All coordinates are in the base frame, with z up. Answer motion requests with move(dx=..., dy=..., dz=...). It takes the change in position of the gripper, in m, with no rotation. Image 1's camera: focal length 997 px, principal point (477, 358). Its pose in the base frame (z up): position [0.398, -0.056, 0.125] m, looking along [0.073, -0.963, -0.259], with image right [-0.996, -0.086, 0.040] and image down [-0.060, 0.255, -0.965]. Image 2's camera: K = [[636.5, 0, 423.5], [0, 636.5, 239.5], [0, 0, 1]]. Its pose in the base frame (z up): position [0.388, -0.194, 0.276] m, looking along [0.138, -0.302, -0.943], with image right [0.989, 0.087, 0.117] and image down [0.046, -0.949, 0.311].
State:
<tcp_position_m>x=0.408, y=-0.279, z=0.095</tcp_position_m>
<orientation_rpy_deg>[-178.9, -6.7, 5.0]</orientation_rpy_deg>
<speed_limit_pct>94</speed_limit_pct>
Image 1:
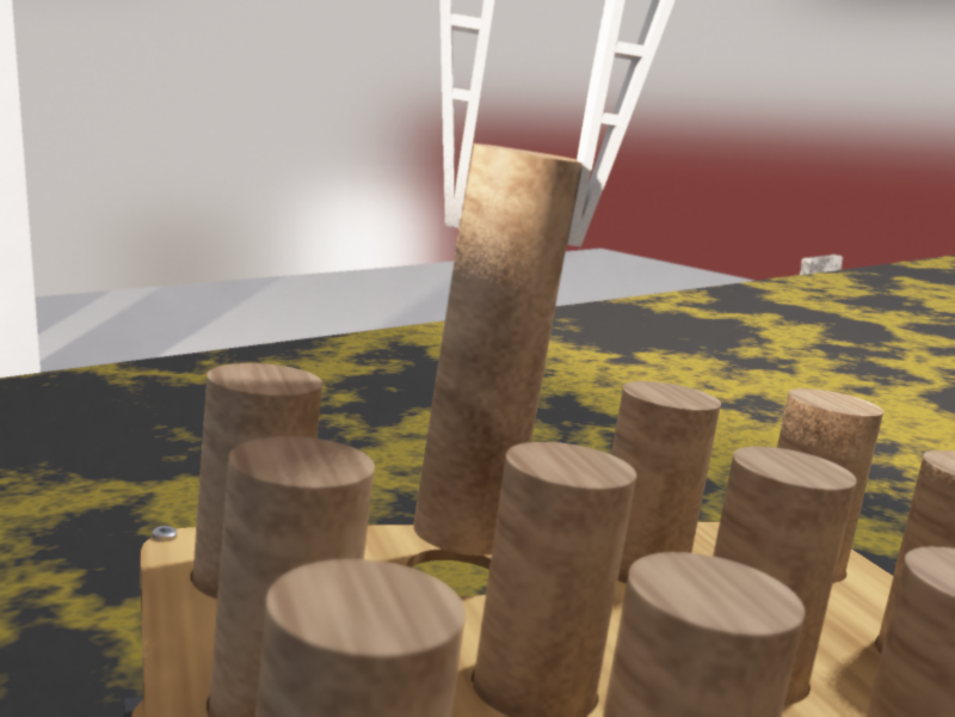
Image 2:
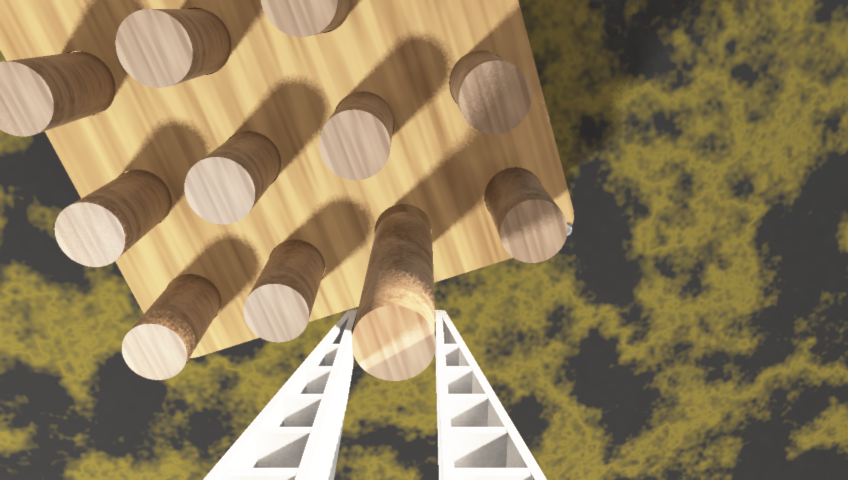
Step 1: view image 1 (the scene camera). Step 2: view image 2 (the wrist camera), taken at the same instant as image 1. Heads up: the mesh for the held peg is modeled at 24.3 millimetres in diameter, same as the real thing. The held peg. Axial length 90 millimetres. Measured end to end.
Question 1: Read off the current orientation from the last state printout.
[-178.9, -6.7, 5.0]
